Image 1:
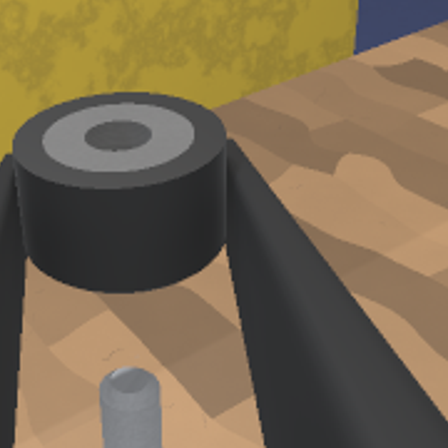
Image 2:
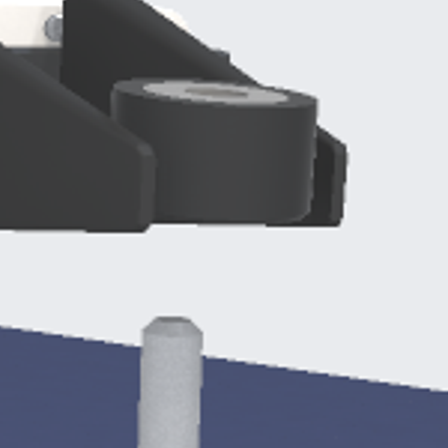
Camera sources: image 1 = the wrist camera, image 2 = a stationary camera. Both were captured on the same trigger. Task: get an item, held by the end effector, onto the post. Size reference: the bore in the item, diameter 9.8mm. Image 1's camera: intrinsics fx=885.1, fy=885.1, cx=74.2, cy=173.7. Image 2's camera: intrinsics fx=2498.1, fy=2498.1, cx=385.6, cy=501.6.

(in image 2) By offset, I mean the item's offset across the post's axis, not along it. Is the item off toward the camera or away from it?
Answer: toward

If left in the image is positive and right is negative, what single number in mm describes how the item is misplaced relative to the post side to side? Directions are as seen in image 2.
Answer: -4.9 mm

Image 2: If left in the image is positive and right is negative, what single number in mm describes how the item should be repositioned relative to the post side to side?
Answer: +4.9 mm
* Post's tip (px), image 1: (129, 379)
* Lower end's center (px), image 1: (124, 236)
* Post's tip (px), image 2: (172, 319)
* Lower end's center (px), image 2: (208, 207)
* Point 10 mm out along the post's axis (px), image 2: (175, 256)
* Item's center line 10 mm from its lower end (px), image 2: (213, 141)
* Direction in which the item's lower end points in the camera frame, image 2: [-0.08, 0.96, 0.27]
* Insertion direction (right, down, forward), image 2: [-0.06, 0.97, 0.25]
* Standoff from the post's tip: 19.3 mm
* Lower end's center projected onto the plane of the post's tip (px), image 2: (203, 332)
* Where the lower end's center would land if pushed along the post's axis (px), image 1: (129, 333)

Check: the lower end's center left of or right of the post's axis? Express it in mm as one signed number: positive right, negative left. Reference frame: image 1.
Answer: 0.5
